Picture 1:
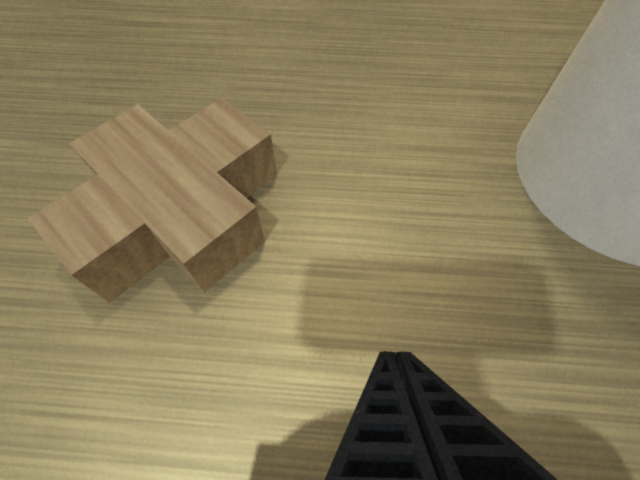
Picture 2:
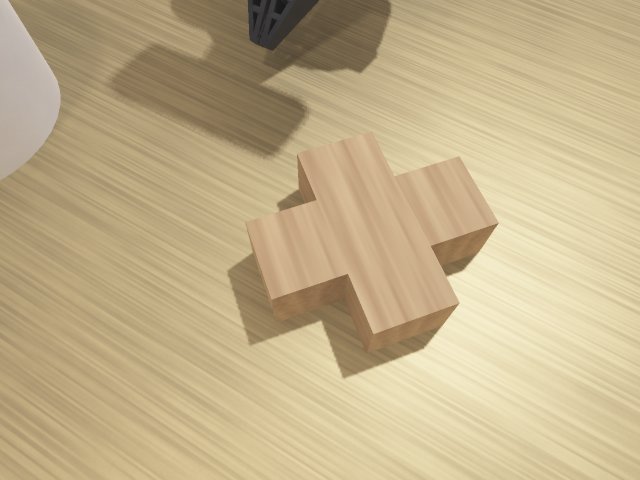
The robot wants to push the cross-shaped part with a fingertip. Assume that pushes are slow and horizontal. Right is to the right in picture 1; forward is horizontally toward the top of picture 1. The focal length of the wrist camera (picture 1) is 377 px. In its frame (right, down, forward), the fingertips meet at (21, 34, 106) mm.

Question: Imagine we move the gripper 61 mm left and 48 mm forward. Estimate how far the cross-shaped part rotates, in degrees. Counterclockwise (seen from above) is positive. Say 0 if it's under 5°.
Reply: 0
